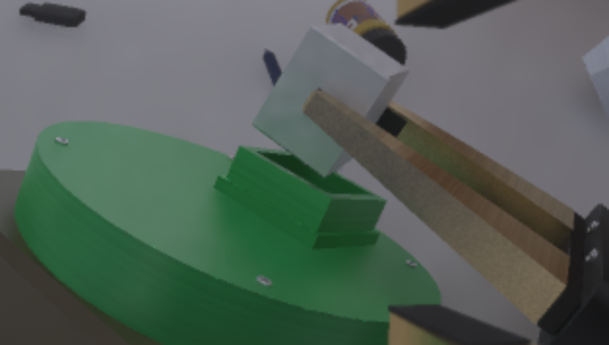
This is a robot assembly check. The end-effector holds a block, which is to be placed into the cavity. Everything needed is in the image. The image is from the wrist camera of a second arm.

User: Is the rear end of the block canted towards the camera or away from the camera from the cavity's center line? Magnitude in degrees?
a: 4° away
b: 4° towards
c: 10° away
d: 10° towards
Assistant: d
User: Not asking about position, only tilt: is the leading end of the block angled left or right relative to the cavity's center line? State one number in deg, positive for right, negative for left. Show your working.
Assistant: Leading end at (302,144)
30 mm back along its center line: (348,72)
If it were straight, that would be at (336,63)
The difference has a component of 14.1 px right
At about 2.99 px/mm, that's 14.1 / 2.99 = 4.7 mm
Its rear end leans asin(4.7 / 30) = 9° that way, so its leading end points left
Answer: -9
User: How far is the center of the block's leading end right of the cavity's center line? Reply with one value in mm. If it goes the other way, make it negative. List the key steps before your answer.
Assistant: Leading end at (302,144), cavity at (315,173)
Gap along the axis ≈ 7.9 mm
Pushed straight in, it lands at (293,165)
Its miss has a component of 23.5 px left
Scale that way ≈ 2.9 px/mm
Offset = 23.5 / 2.9 = 8.1 mm
Answer: -8.1
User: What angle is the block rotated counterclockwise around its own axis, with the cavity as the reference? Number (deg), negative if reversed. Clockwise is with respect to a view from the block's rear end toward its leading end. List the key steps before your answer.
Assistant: Across its leading end, its midline runs from (269,120) to (335,168)
Matched to the cavity, that would run from (275,119) to (330,170)
So it's rolled about 17° counterclockwise
Answer: 17
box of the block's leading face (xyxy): [253, 115, 347, 177]
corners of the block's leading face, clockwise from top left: (253,126), (284,115), (347,161), (322,177)
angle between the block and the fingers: 90°
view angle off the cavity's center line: 79°
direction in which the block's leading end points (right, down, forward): [-0.50, 0.80, 0.34]
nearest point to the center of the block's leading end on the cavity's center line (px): (324,152)
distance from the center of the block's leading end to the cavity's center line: 8.4 mm
